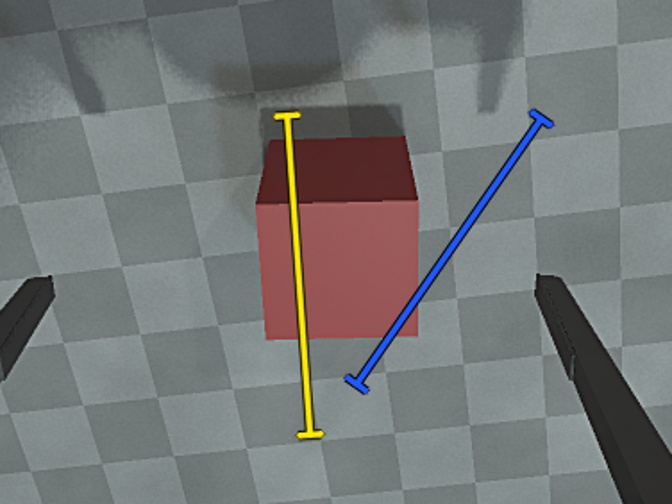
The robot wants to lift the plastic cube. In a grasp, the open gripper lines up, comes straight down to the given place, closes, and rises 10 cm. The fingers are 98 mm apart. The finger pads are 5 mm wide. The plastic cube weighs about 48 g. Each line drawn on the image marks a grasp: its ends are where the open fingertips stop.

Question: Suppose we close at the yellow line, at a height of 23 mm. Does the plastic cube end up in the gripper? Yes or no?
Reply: Yes
